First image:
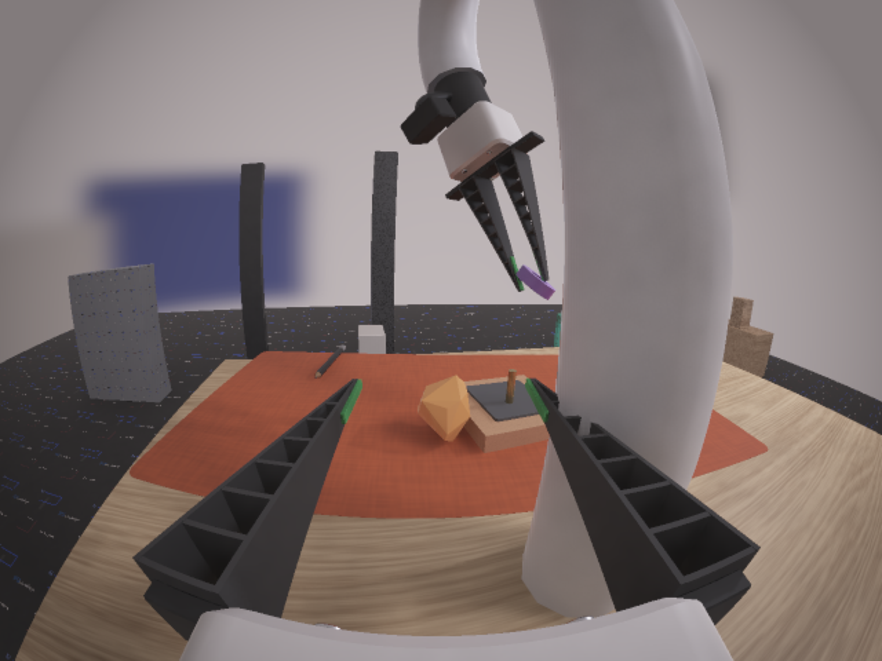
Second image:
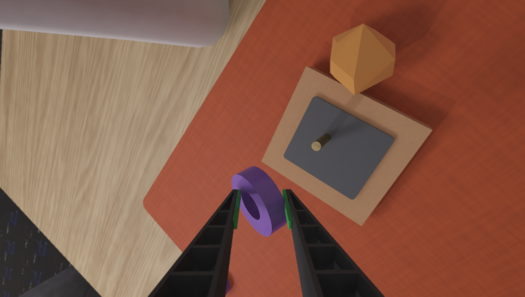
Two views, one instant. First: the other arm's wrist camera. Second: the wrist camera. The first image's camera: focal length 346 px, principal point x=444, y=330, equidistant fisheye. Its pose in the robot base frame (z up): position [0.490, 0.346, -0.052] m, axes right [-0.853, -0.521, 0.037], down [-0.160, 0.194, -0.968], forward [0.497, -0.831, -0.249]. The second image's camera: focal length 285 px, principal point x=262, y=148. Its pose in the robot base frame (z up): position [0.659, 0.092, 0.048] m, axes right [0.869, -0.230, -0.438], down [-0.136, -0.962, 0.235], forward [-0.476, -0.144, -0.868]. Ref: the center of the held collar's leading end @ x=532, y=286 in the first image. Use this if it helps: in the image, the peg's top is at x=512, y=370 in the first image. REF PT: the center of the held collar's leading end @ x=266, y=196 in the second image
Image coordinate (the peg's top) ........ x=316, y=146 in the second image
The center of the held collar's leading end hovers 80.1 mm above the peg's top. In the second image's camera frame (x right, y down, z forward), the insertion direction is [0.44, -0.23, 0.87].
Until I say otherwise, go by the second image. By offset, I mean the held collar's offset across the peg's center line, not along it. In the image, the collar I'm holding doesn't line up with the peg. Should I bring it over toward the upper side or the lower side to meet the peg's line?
upper

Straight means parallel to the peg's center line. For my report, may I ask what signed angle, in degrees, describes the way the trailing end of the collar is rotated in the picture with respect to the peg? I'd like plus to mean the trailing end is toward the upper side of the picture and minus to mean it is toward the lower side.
-16°

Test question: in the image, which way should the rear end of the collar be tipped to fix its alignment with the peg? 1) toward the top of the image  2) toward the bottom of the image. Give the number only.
1

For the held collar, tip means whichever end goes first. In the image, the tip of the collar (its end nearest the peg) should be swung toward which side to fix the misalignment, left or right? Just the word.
left

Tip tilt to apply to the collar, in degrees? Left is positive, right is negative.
+29°
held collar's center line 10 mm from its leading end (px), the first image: x=538, y=278
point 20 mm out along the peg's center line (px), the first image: x=514, y=350
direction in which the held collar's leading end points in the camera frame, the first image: [-0.56, 0.75, 0.36]
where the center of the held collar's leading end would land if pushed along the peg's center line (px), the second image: x=308, y=158
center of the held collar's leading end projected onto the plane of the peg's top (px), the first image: x=524, y=369
